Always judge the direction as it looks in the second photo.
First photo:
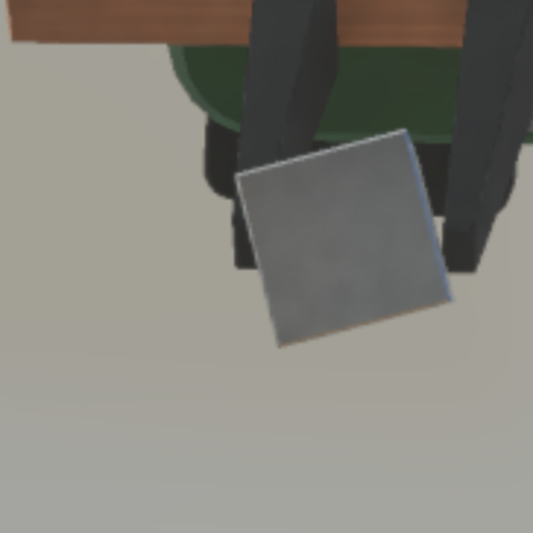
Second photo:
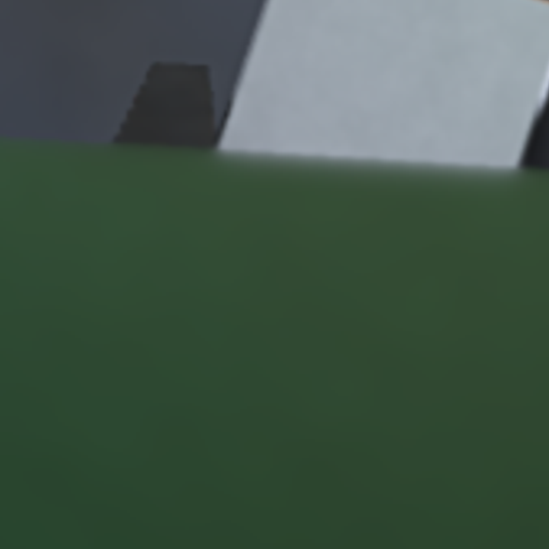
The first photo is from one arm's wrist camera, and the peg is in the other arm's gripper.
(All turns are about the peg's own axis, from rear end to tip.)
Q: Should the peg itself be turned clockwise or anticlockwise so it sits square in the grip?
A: Anticlockwise
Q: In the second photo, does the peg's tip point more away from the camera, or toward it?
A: Away
